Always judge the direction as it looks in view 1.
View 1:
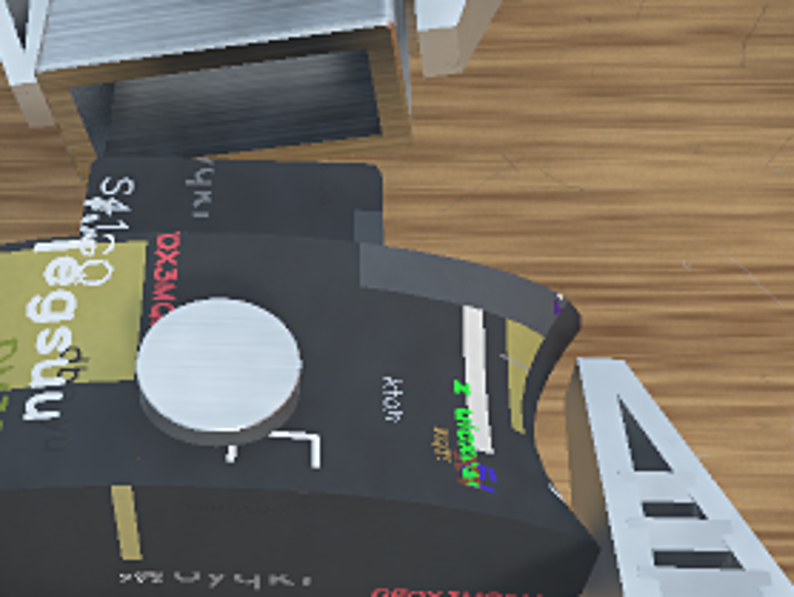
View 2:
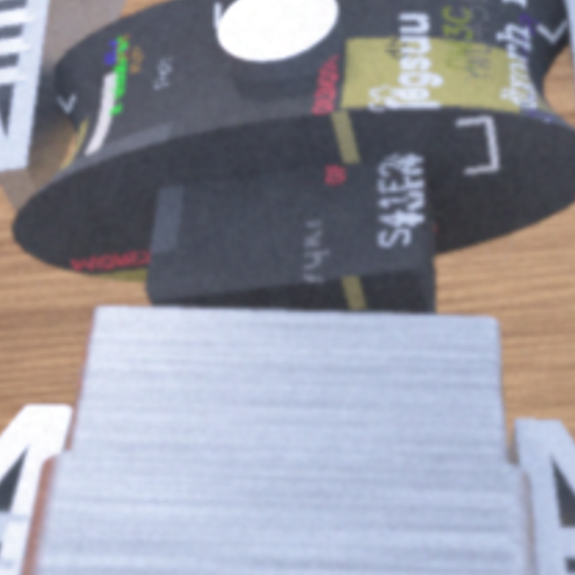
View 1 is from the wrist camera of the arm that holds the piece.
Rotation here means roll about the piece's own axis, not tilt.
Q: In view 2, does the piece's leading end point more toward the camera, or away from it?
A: Toward
